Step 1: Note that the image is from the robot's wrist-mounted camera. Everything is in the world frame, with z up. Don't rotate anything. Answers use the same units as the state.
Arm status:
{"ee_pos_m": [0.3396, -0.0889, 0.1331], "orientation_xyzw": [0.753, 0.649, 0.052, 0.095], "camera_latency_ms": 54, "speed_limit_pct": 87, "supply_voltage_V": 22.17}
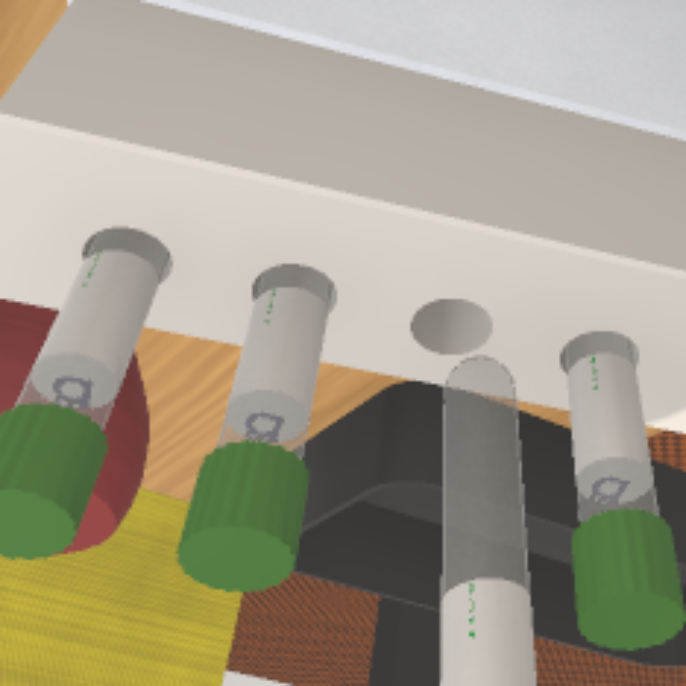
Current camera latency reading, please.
54 ms
